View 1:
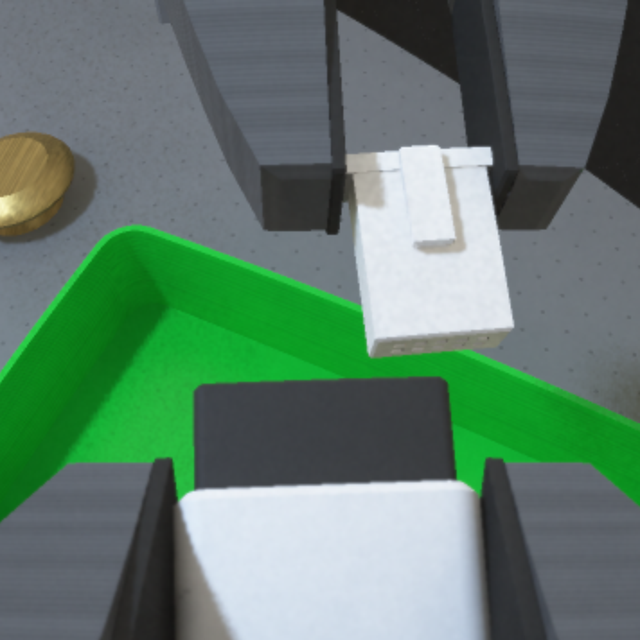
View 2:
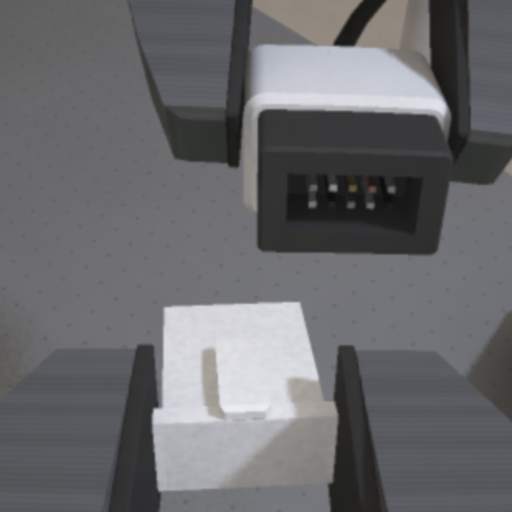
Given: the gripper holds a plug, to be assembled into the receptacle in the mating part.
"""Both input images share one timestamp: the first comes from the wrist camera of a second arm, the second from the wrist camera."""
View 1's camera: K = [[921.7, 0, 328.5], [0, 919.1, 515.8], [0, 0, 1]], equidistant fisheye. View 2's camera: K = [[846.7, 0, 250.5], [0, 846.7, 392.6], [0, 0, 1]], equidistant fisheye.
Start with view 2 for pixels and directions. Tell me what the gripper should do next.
Swing the plug's rear end 5° to the left and 9° further from the camera, pivoting on its leading end. Move the plug 12.8 mm to the right and 7.8 mm nearer to the camera. Then push it straight in.

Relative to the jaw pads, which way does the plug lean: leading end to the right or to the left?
left

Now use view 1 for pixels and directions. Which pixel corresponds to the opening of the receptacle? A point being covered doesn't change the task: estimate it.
[319, 407]

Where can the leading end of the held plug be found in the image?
[440, 344]

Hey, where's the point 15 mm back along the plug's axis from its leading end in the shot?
[418, 200]

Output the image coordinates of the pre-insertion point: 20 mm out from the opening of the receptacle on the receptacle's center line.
[309, 200]

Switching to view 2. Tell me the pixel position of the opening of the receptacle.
[353, 204]

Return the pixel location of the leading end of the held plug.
[232, 331]

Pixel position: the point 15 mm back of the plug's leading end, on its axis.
[242, 425]

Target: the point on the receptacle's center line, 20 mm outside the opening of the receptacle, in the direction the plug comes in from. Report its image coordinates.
[375, 336]

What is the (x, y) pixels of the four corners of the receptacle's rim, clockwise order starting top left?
[287, 173], [423, 177], [414, 234], [285, 232]

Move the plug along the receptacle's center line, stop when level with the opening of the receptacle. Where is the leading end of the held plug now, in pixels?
[233, 273]

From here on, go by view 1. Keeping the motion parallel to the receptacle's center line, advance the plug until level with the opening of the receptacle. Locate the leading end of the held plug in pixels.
[449, 438]

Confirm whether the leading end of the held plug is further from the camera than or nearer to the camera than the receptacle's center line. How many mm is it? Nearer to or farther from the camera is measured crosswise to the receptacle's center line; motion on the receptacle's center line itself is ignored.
further, 10.3 mm
